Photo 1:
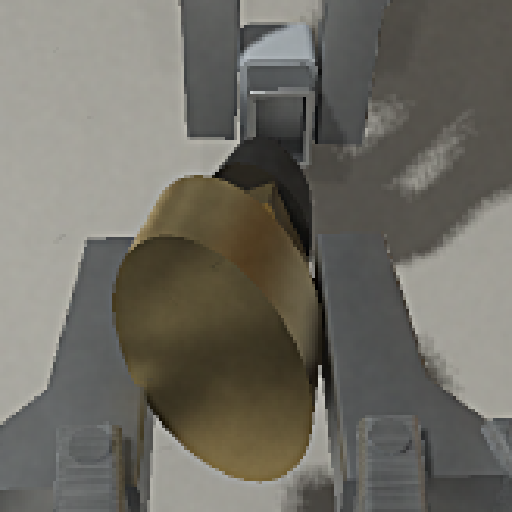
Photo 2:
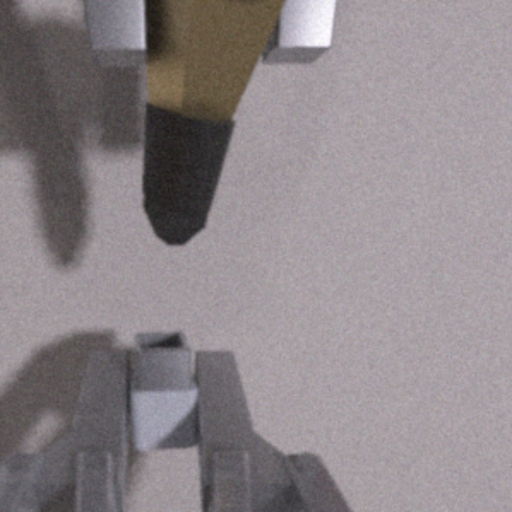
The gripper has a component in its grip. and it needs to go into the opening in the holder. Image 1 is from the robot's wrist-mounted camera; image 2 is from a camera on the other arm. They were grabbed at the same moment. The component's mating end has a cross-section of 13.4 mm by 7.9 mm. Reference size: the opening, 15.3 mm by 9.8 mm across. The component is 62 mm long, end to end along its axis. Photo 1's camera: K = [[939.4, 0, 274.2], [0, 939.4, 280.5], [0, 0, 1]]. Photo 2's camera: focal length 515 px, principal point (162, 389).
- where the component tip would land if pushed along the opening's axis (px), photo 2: (171, 347)
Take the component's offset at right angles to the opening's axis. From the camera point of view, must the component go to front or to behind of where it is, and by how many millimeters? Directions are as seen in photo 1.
To behind, 8 mm
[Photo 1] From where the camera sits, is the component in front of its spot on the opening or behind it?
in front
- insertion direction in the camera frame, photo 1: [-0.04, -0.68, 0.73]
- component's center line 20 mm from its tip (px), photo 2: (185, 137)
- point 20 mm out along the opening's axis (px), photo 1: (285, 193)
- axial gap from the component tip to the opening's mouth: 23 mm
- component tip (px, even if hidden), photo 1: (275, 171)
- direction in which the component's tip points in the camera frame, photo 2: [-0.15, 0.82, 0.55]
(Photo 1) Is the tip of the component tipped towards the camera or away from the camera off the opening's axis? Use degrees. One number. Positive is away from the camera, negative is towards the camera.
15.6
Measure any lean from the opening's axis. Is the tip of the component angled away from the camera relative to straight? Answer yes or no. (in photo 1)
yes
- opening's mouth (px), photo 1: (280, 131)
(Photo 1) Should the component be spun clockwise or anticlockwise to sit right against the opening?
clockwise
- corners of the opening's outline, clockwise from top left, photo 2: (140, 333), (178, 332), (184, 347), (140, 349)
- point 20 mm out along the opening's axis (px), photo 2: (158, 254)
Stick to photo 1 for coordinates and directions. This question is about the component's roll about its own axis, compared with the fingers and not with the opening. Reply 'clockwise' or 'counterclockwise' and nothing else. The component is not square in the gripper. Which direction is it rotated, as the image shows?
counterclockwise
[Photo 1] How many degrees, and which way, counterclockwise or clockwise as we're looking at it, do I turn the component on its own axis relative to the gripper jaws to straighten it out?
23.1 degrees clockwise
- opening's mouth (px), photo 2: (160, 340)
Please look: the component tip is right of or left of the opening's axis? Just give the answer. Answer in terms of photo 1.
left
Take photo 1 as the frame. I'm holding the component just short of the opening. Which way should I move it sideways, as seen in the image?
Right.
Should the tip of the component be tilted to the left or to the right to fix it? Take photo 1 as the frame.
The tip should be tilted to the left.
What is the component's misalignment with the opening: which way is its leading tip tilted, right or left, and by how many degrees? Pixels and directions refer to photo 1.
Right, 7.9 degrees
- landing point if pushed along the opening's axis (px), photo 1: (270, 98)
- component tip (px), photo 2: (169, 240)
